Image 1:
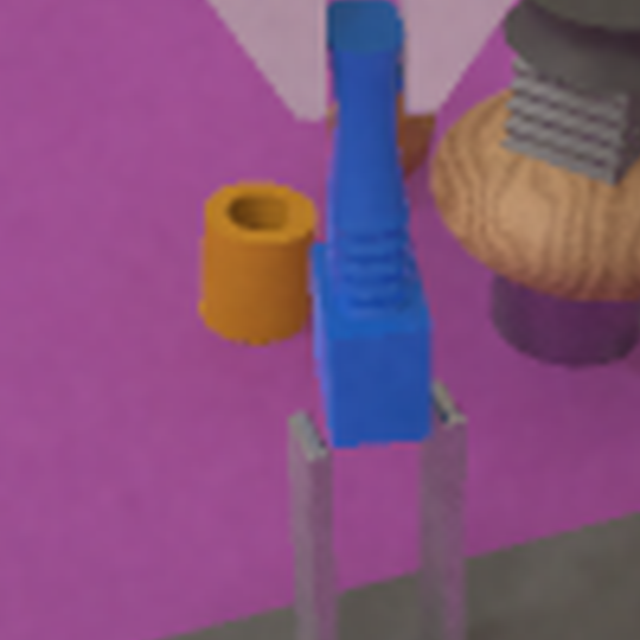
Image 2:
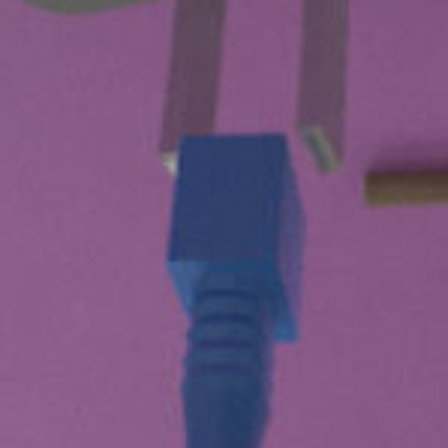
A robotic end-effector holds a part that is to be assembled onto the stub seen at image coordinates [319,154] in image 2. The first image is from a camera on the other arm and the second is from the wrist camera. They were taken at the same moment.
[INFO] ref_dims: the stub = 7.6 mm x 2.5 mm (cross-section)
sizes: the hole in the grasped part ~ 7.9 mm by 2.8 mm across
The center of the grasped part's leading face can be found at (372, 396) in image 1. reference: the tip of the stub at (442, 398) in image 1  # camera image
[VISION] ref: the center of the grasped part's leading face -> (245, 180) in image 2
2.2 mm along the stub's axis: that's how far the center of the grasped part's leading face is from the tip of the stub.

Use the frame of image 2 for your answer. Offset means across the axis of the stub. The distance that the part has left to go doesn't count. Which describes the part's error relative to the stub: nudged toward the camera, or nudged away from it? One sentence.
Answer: It's nudged away from the camera.

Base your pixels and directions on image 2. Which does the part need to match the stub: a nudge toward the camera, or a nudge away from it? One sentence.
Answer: It needs a nudge toward the camera.

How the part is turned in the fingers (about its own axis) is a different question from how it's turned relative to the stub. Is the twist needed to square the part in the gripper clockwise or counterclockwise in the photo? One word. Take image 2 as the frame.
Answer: clockwise

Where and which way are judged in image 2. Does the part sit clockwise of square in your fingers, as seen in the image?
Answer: No

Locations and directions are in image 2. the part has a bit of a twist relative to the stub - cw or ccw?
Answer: cw

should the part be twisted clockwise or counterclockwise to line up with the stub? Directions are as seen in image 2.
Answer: counterclockwise

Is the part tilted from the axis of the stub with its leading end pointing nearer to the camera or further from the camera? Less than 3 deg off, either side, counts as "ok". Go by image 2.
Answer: ok

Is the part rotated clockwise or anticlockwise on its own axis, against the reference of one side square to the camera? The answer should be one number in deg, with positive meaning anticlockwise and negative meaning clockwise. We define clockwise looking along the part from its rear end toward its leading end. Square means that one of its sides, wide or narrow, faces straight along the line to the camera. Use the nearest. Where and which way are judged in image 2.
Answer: 13

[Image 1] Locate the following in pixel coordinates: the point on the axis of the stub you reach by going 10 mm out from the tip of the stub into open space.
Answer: (443, 327)

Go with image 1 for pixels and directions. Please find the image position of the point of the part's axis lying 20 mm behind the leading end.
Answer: (368, 252)

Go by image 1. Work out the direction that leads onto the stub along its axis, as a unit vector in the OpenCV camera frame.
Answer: [0.04, 0.84, 0.55]

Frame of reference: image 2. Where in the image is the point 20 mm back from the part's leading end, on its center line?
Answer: (231, 342)

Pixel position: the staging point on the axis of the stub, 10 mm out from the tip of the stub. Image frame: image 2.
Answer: (315, 231)

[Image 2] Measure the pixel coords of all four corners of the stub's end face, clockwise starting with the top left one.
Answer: (303, 136), (315, 134), (334, 171), (323, 173)

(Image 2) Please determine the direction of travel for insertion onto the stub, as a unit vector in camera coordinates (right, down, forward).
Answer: [0.01, -0.89, 0.45]

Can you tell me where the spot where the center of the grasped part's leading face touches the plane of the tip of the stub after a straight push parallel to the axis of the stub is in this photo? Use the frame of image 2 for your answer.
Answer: (246, 163)

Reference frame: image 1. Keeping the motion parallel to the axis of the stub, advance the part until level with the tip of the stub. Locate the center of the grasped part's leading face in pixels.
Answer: (372, 411)

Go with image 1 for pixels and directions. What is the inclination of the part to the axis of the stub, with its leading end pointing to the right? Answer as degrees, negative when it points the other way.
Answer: 0
